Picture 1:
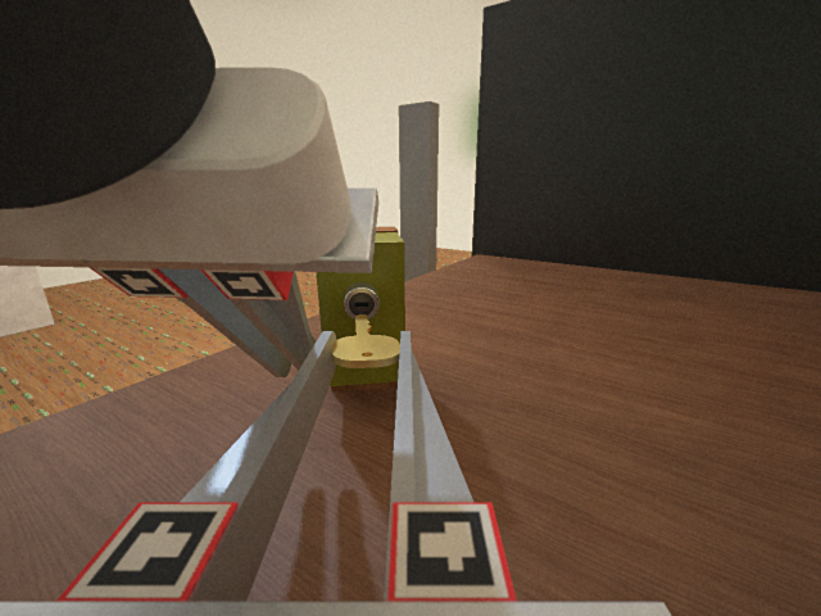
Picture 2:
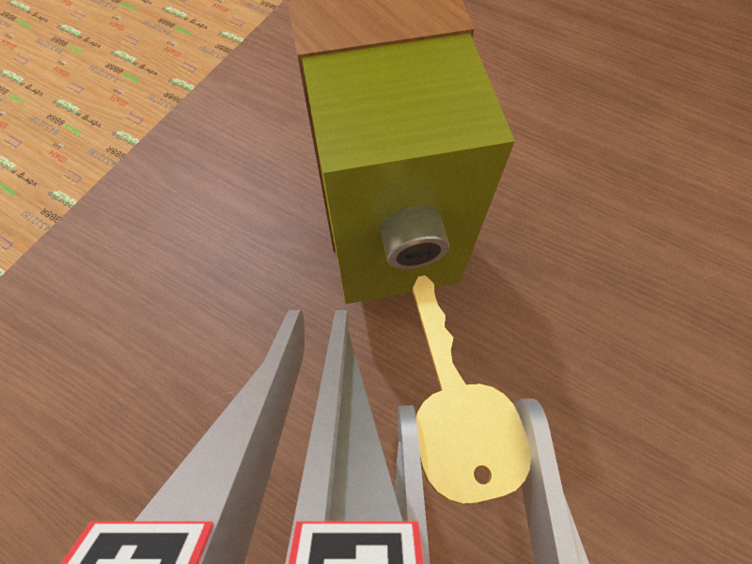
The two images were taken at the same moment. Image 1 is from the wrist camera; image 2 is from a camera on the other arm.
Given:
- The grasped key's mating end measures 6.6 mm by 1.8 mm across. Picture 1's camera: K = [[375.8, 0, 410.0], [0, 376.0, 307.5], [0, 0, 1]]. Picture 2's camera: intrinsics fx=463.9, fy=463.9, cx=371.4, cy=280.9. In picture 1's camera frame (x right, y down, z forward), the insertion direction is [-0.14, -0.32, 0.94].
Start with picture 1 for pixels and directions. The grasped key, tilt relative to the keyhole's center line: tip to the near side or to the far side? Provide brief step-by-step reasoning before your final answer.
If it were straight, the grasped key would be seen about 20° from end-on
It's seen about 17° from end-on
Its tail end leans 20 - 17 = 3° to the near side, so its tip points to the far side
Answer: far side
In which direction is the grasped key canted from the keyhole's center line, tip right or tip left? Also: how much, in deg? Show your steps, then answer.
Tip at (362, 316)
50 mm back along its center line: (367, 356)
If it were straight, that would be at (364, 363)
The difference has a component of 2.9 px right
At about 2.82 px/mm, that's 2.9 / 2.82 = 1.0 mm
Its tail end leans asin(1.0 / 50) = 1° that way, so its tip points left
Answer: 1 degree left
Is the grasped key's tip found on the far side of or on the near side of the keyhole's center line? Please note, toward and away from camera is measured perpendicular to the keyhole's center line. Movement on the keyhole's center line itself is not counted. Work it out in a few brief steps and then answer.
Picture 1: tip at (362, 316), keyhole at (361, 304)
Picture 2: tip at (421, 277), keyhole at (418, 254)
Let g be the gap along the axis, d the offset away from picture 1's camera, and s the offset to the right in picture 1
s ≈ -0.1 mm
In picture 1 it looks 5.5 mm out along the axis: 0.31 g + 0.95 d = 5.5
In picture 2 it looks 6.3 mm out along the axis: 0.9 g + 0.43 d + 0.09 s = 6.3
Solving: g = 5.0 mm, d = 4.1 mm
Answer: far side
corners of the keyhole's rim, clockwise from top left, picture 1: (354, 302), (368, 301), (369, 306), (354, 307)
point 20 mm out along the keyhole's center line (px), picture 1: (362, 318)
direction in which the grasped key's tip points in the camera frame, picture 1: [-0.16, -0.27, 0.95]
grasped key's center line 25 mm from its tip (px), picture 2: (447, 362)
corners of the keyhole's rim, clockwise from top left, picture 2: (405, 254), (431, 250), (430, 254), (405, 258)
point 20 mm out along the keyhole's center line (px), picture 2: (436, 322)
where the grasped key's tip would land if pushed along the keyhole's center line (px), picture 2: (417, 261)
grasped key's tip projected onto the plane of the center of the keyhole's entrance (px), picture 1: (362, 312)
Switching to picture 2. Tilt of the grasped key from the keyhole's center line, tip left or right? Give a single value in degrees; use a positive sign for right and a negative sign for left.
-2
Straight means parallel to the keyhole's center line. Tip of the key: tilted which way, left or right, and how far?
2° to the left
